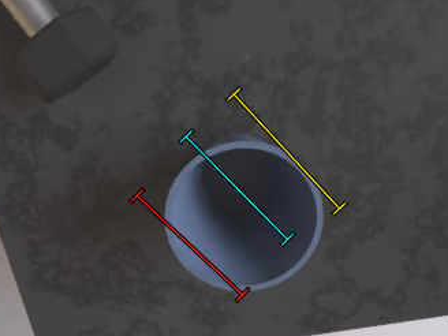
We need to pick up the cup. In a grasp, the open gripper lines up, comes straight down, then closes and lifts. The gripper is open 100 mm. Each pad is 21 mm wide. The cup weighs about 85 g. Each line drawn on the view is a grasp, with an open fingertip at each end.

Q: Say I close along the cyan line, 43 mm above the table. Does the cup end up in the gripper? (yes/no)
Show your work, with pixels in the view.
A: Open fingertips: (186, 136) and (287, 239)
Way in: clear.
The fingers overlap it by 62 mm from their tips.
Width at the pads: 87 mm
Once gripped, the pads press on it head-on.
Weight: about 85 g
Center of mass: (240, 192), 1 mm horizontally from the middle of where it's gripped
The pads can hold that.
Answer: yes
